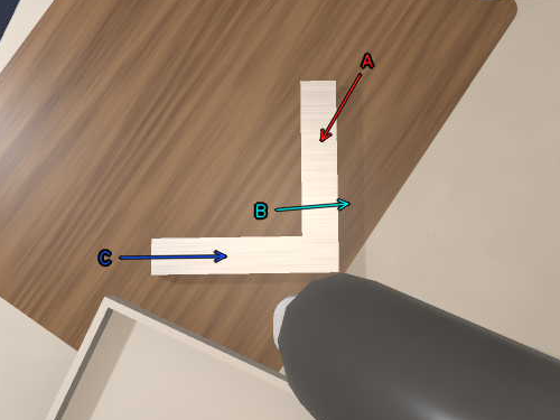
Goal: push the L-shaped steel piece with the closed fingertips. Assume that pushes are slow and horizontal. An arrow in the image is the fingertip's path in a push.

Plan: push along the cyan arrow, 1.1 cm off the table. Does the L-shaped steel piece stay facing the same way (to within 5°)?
Yes.
